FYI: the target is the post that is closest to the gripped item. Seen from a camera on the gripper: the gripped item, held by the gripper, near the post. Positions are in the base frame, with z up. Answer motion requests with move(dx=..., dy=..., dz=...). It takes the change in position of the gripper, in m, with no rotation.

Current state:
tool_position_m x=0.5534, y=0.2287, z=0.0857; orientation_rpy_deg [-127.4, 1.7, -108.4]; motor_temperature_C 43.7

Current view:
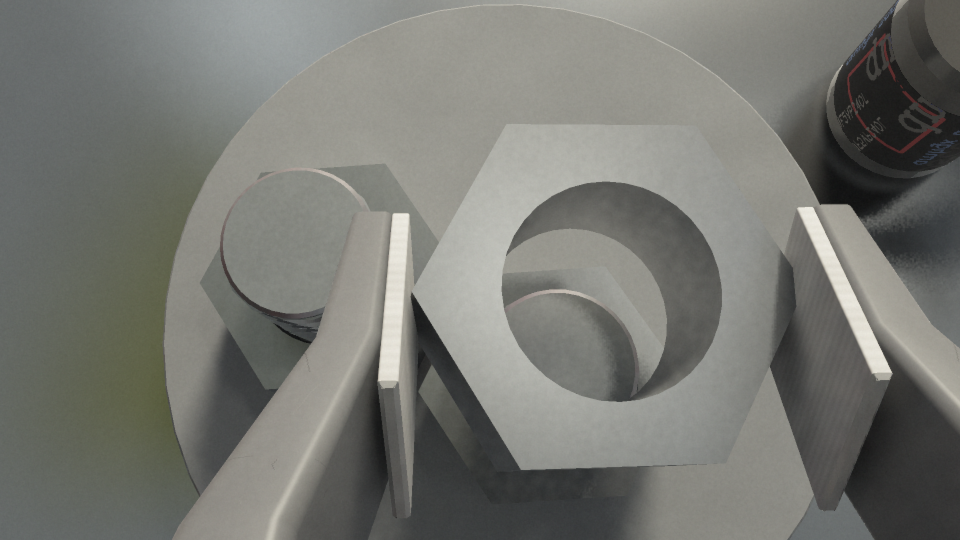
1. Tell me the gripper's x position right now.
0.5534
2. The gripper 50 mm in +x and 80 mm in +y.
move(dx=0.0500, dy=0.0800, dz=0.0000)
